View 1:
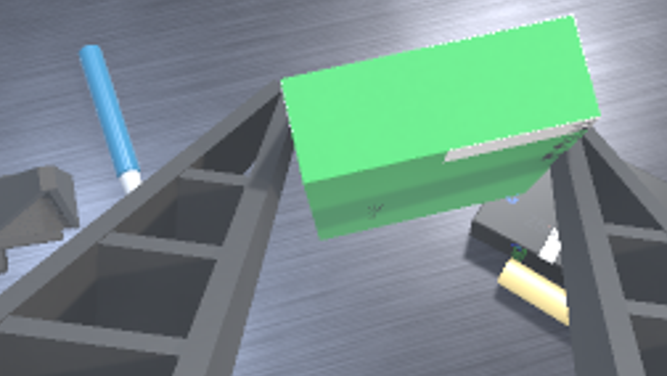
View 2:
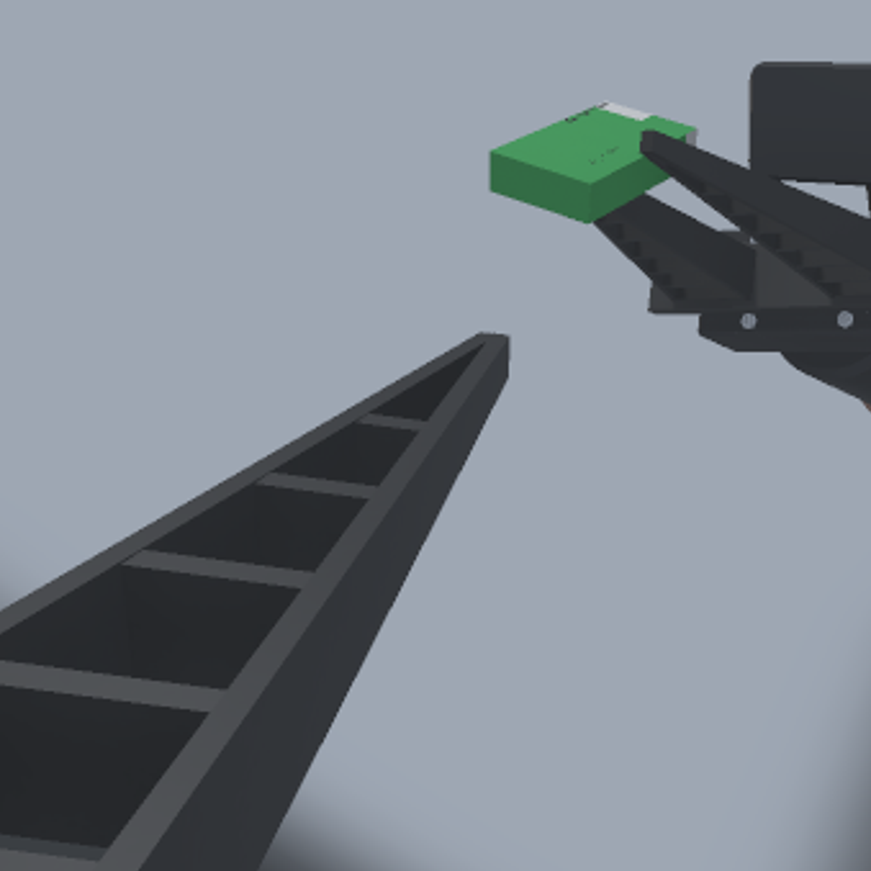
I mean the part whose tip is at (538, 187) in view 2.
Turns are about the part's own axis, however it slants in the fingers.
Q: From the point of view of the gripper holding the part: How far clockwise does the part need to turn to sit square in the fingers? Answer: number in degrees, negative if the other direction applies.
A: 21

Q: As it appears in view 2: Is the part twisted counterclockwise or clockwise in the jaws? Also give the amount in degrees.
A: Clockwise, 21°
